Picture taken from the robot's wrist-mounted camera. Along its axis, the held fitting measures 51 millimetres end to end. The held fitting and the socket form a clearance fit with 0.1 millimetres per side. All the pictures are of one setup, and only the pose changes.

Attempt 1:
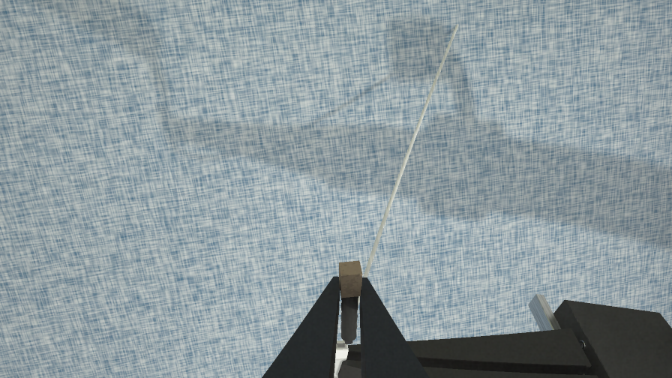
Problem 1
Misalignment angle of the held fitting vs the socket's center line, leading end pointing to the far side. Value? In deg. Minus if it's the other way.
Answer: 2
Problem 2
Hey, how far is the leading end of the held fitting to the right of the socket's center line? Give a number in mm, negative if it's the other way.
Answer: 3
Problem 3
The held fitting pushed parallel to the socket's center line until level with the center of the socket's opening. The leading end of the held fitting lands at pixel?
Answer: (348, 344)
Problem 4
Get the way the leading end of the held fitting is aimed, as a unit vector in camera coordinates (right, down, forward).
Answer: [0.00, 0.80, 0.60]

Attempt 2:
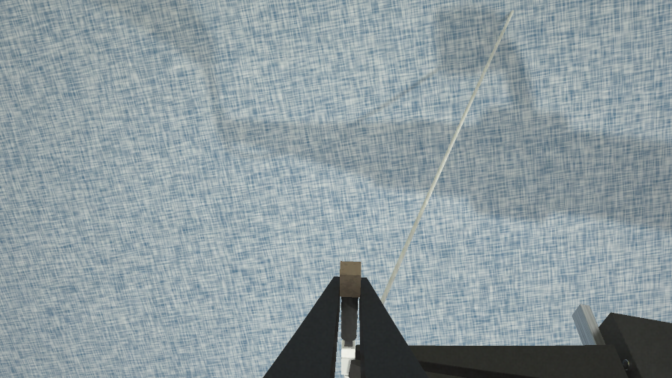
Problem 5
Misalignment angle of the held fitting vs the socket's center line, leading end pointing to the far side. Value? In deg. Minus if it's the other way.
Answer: 0
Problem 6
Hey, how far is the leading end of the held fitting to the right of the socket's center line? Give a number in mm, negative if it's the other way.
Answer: 0
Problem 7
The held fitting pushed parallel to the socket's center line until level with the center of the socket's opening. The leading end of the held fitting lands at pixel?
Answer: (348, 344)
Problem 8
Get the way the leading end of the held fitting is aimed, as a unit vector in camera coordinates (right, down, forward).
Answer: [0.00, 0.80, 0.60]

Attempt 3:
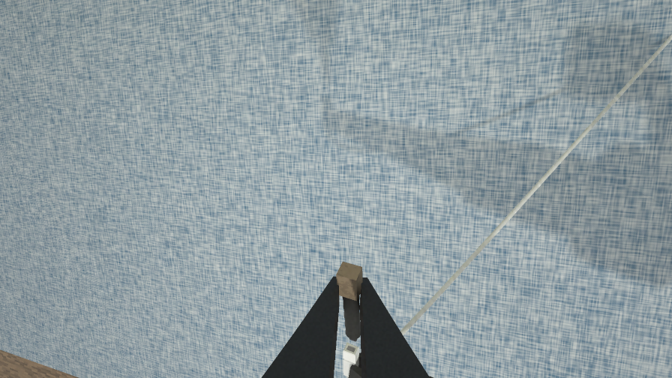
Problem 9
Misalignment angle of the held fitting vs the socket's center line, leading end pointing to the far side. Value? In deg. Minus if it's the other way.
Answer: 2
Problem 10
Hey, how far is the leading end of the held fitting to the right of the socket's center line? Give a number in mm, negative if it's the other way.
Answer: 1
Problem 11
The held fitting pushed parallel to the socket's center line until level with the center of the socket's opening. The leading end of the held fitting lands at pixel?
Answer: (353, 348)
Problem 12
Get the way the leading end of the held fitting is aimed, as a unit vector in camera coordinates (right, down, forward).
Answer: [0.06, 0.76, 0.64]

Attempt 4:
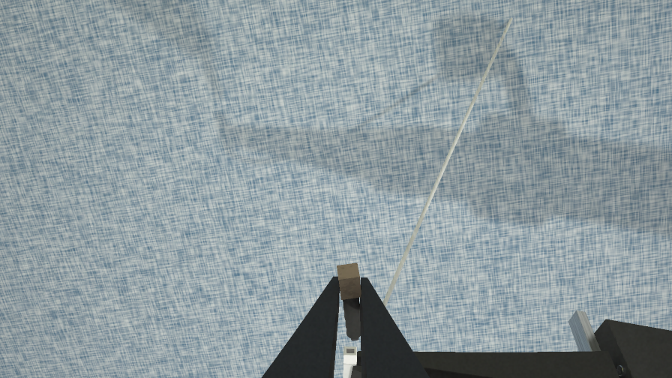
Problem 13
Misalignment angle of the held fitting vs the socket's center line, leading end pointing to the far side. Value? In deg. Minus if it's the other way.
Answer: 4
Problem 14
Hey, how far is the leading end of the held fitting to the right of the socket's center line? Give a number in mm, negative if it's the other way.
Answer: 2
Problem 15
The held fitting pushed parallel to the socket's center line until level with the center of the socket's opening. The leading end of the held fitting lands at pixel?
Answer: (354, 349)
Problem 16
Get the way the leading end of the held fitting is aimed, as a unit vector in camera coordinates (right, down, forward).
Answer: [0.08, 0.76, 0.65]

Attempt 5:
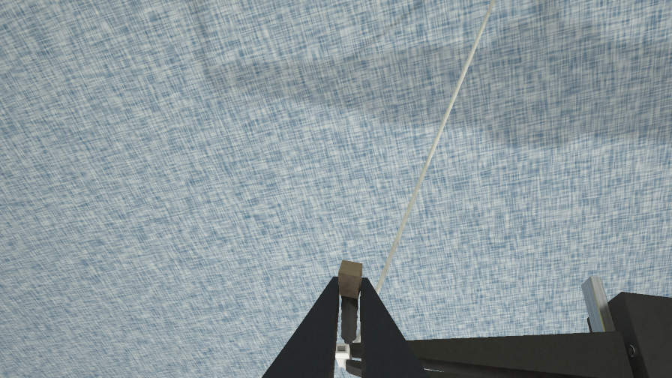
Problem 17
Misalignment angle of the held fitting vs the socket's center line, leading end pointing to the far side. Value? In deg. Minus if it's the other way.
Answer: -13
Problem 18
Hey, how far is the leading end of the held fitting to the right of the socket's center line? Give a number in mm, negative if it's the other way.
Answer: 4
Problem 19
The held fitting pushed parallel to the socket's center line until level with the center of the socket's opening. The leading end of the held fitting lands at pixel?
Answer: (348, 343)
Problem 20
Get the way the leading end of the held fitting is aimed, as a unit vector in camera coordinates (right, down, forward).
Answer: [0.00, 0.80, 0.60]

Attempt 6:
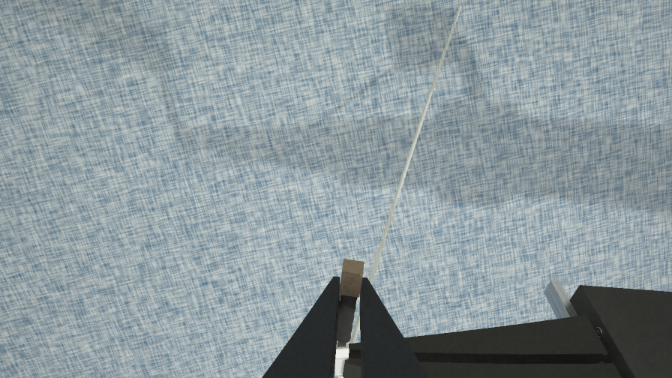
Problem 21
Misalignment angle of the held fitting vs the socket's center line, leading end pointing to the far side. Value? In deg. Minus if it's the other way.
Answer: -2
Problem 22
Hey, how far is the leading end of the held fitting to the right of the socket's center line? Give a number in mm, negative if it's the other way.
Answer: 0
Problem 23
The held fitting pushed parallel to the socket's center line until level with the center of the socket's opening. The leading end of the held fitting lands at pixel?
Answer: (341, 346)
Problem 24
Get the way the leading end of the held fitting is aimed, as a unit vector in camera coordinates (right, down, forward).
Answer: [-0.08, 0.82, 0.57]

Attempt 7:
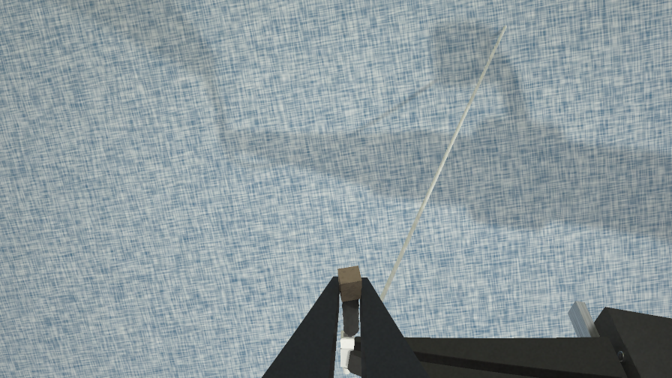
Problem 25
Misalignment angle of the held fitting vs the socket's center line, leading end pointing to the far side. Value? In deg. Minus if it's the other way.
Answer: 11
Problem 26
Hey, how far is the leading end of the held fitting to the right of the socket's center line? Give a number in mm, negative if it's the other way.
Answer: 2
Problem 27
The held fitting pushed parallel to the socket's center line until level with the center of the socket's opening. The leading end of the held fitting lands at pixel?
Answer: (351, 335)
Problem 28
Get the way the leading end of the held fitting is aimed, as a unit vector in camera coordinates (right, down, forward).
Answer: [0.04, 0.71, 0.71]

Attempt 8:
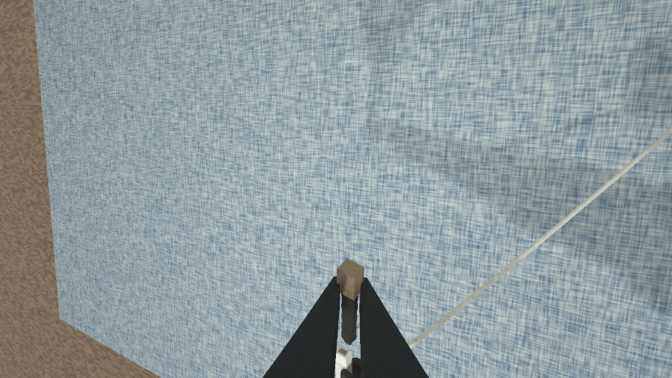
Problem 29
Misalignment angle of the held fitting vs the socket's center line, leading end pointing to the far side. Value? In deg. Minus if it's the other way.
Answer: 2
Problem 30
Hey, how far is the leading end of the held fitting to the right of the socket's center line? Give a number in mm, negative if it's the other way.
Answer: 3
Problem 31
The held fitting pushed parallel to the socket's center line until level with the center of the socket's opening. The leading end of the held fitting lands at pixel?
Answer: (348, 344)
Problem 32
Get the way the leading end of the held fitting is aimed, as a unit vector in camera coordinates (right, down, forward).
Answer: [0.00, 0.80, 0.60]
